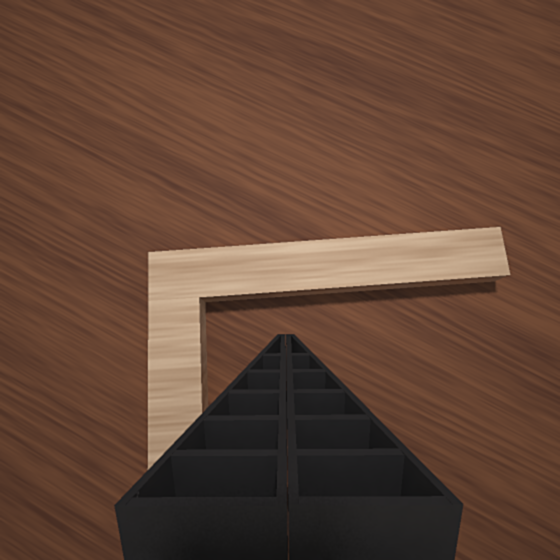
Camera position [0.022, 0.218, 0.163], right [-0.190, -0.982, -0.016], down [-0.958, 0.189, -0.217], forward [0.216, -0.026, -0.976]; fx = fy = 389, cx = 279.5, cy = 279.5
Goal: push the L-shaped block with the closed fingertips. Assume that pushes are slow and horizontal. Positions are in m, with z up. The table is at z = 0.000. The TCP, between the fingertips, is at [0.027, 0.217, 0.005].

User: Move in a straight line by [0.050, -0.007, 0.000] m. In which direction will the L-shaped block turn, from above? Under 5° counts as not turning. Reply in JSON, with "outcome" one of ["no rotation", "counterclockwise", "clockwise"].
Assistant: {"outcome": "no rotation"}

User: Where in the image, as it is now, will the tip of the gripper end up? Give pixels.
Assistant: [279, 233]

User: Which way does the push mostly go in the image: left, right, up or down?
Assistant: up
